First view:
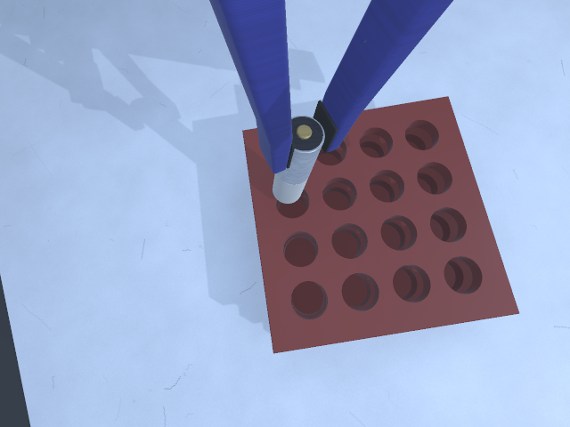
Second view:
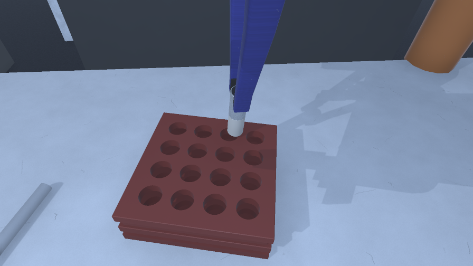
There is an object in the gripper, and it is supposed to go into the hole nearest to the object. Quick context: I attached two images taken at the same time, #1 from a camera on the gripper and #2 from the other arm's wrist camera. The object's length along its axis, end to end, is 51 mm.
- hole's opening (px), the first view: (292, 201)
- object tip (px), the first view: (287, 190)
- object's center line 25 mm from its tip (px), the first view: (293, 167)
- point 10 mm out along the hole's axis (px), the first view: (291, 195)
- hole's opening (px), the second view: (229, 134)
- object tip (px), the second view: (235, 130)
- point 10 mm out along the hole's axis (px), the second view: (229, 126)
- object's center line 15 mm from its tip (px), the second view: (236, 120)
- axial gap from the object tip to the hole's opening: 4.2 mm
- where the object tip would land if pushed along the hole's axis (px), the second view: (234, 133)
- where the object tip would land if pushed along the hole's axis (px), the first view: (287, 192)
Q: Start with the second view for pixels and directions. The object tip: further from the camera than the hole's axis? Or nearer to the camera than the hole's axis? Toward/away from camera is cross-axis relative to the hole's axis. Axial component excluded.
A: further
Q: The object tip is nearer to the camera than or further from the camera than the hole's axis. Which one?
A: further
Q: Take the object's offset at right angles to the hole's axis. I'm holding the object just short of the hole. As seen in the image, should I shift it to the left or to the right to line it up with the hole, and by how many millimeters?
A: To the left, 5.2 mm
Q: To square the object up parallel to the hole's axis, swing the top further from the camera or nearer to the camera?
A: further
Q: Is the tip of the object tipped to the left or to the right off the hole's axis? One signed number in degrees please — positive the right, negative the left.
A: -2
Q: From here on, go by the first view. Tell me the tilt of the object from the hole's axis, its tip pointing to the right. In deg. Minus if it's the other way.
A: -9
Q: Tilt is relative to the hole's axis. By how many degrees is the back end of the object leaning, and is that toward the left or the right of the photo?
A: 9°, toward the right.
